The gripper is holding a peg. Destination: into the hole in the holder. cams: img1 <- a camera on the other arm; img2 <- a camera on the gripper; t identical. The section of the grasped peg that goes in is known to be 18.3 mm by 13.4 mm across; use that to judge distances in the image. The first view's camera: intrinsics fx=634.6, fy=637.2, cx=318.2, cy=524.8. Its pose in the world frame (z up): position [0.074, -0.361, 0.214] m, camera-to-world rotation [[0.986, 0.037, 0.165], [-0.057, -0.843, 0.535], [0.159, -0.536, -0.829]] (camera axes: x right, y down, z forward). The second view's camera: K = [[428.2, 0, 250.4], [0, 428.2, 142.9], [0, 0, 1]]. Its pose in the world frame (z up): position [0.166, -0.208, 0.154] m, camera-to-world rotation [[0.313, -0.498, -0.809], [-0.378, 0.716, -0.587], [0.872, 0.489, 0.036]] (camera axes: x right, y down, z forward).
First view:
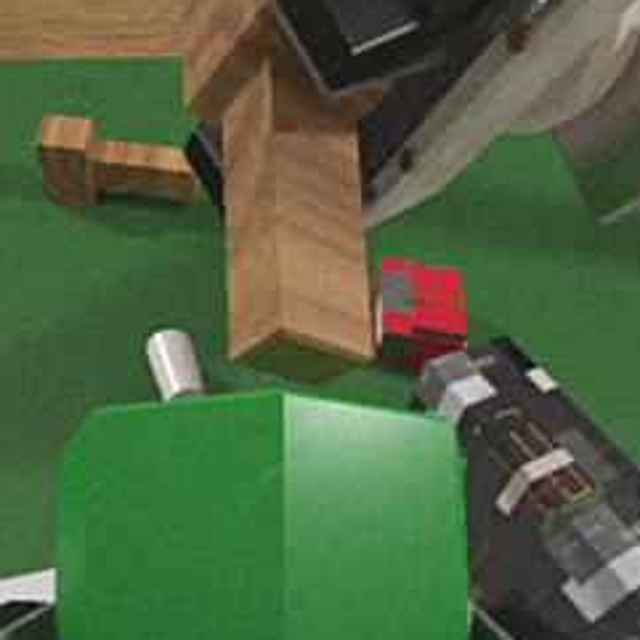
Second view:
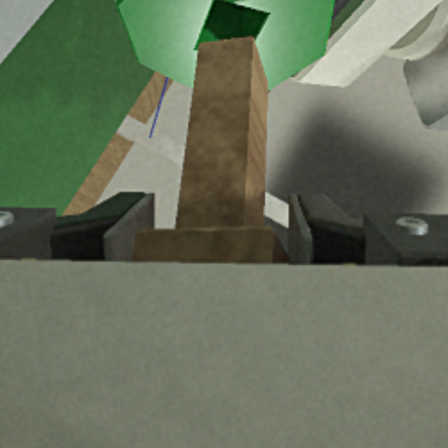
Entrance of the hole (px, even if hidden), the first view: [272, 453]
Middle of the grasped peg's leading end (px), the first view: [302, 364]
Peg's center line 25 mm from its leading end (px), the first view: [294, 221]
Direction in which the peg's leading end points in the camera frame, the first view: [0.05, 0.98, -0.17]
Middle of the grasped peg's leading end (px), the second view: [235, 61]
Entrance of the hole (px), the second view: [230, 32]
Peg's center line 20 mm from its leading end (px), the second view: [230, 129]
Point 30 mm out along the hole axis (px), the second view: [230, 123]
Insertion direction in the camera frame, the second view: [-0.02, -0.87, 0.49]
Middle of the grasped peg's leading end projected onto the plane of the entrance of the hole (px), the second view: [235, 20]
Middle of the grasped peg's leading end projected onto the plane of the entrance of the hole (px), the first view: [303, 453]
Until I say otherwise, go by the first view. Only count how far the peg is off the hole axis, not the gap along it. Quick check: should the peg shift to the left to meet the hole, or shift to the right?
It should shift to the left.
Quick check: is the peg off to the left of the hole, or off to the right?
It's off to the right.
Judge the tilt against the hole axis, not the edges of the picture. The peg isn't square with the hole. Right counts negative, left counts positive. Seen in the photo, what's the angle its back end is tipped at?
2°
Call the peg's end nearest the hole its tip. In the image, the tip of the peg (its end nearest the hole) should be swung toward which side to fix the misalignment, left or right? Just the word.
left
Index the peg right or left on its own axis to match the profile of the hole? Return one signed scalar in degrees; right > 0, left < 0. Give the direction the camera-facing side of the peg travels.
-33
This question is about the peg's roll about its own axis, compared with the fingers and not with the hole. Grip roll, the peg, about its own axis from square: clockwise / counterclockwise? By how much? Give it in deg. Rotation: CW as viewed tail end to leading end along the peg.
13° counterclockwise
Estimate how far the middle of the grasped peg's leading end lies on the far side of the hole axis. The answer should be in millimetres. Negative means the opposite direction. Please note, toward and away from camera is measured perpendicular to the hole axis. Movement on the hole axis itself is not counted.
+0.4
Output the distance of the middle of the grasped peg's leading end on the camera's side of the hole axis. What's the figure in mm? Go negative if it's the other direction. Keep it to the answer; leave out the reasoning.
-0.4
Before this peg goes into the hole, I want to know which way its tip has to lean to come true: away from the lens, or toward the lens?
Away from the lens
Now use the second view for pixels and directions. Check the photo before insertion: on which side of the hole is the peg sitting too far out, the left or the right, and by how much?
The right, 1.5 mm
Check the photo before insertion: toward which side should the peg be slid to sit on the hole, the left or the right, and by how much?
The left, 1.5 mm
